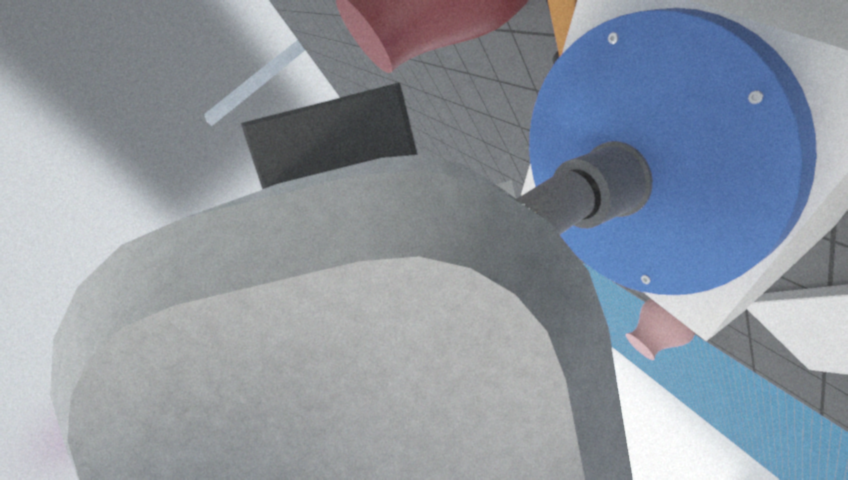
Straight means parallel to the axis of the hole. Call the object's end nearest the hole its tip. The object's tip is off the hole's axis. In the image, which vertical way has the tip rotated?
Up
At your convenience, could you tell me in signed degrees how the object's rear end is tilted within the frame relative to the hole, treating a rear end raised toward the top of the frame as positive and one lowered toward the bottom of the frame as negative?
-8°
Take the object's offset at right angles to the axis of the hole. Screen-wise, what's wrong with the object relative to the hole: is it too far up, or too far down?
It's too far up on the screen.
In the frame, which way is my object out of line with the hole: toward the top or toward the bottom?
top
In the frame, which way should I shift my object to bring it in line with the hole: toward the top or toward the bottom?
bottom
